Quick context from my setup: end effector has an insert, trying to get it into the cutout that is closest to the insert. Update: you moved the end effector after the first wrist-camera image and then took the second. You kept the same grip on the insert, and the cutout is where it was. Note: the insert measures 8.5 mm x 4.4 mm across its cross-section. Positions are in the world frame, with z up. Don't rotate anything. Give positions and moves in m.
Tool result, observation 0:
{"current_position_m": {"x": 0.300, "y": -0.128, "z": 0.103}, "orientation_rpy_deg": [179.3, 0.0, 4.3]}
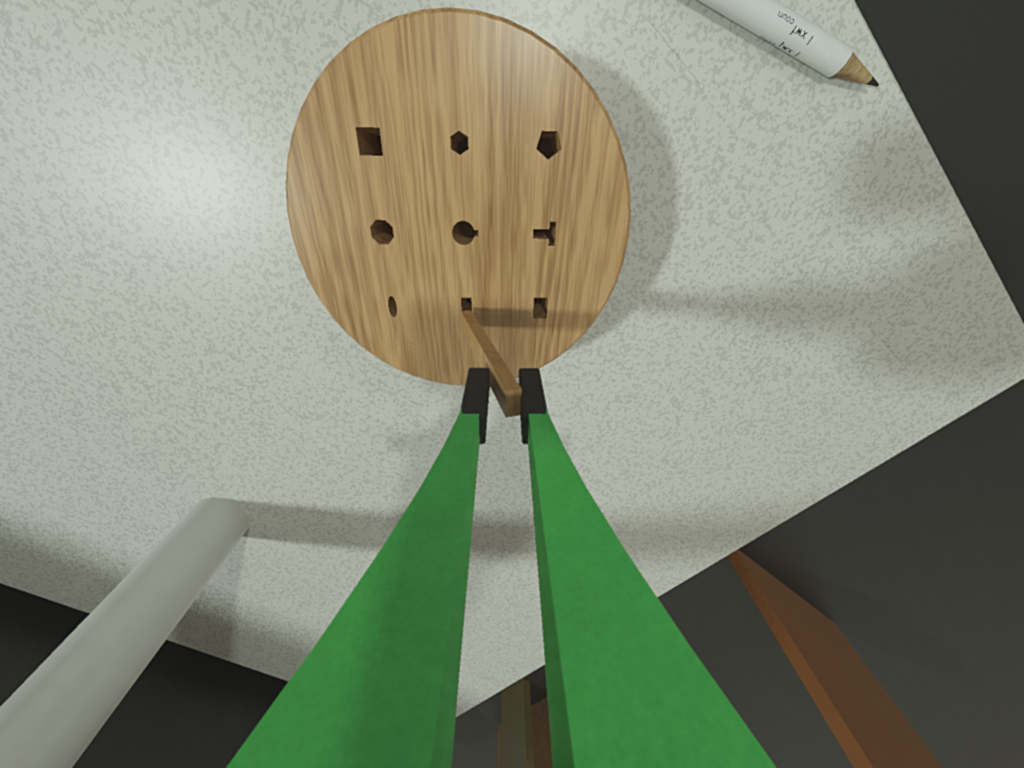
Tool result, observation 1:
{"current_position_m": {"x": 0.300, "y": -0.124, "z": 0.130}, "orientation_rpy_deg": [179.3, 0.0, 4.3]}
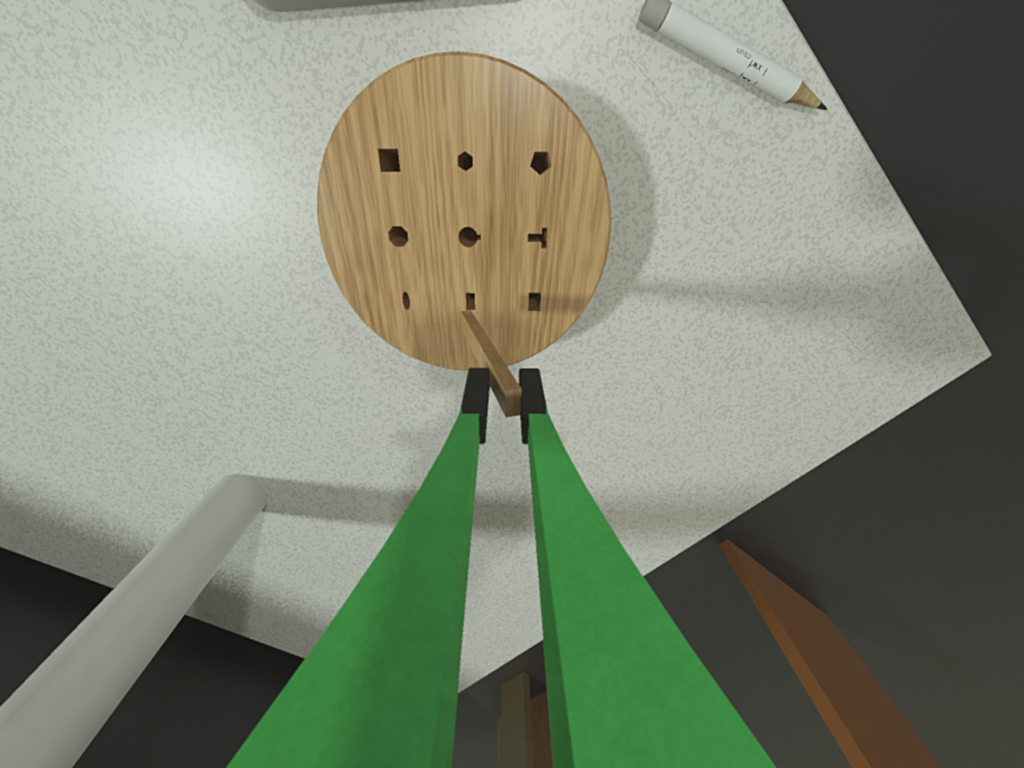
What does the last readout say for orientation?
[179.3, 0.0, 4.3]

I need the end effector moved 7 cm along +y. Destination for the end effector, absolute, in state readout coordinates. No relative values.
{"x": 0.300, "y": -0.054, "z": 0.130}

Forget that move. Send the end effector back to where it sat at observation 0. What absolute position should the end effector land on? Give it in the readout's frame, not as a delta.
{"x": 0.300, "y": -0.128, "z": 0.103}
